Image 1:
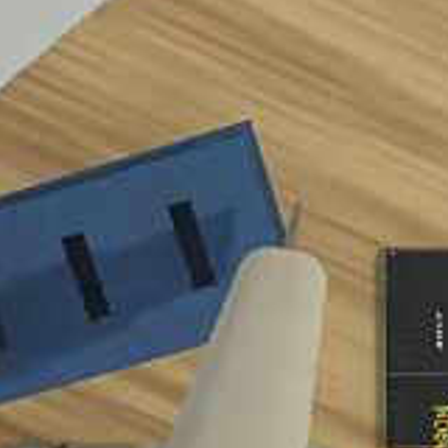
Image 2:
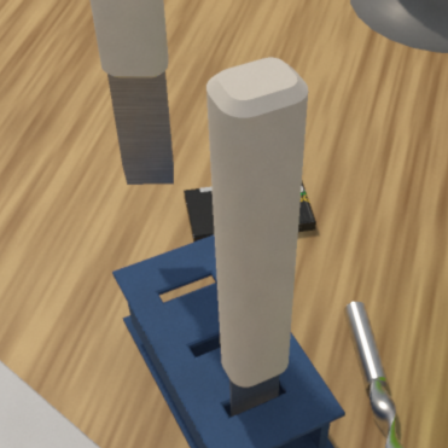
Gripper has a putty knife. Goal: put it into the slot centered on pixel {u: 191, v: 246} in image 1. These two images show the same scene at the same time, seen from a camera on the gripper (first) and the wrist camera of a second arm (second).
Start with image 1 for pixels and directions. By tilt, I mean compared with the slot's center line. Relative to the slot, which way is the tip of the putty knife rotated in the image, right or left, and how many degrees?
Right, 2 degrees
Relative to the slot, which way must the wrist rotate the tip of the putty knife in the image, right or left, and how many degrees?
Left, 2 degrees
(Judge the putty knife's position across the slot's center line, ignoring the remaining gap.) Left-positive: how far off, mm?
-21.7 mm
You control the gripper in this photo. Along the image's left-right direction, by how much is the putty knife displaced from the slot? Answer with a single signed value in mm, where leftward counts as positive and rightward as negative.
-21.7 mm
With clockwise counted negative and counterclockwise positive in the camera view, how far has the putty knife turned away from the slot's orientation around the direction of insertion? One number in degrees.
-24°
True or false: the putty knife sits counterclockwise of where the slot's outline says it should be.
False.
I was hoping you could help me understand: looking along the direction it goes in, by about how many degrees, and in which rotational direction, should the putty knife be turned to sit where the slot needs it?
24° counterclockwise
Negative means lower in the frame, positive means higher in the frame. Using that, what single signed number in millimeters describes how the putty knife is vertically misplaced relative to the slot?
+6.9 mm
